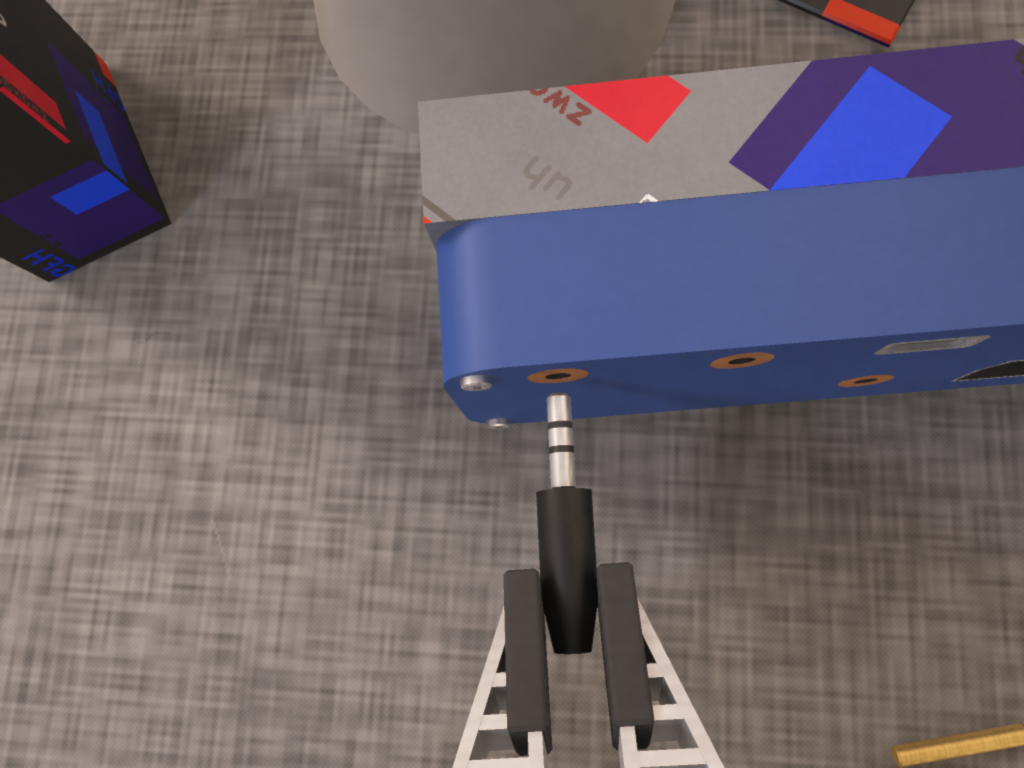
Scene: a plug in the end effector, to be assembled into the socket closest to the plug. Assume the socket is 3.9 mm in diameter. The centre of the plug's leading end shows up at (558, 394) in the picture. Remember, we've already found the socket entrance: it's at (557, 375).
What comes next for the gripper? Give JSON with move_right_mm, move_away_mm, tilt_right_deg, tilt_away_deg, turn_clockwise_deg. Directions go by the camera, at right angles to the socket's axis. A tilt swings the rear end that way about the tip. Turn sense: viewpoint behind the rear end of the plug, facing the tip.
{"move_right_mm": 0.2, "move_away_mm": 1.1, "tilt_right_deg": 2, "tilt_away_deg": 2, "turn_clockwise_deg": 0}
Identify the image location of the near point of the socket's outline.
(557, 372)
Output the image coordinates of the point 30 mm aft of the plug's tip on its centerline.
(570, 609)
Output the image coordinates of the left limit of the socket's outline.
(544, 377)
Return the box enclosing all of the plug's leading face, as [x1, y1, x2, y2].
[550, 392, 566, 396]
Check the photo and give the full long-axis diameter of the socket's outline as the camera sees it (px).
26 px
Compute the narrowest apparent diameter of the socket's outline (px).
6 px
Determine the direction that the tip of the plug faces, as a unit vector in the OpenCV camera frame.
[-0.04, -0.97, 0.24]
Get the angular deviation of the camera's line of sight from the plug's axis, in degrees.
77°
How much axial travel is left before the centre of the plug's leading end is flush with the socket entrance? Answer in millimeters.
3.0 mm
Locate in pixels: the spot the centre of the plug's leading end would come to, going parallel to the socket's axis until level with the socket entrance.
(556, 374)
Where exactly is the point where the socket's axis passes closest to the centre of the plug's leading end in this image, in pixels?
(559, 395)
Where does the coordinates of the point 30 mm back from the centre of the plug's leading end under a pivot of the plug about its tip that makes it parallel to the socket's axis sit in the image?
(576, 608)
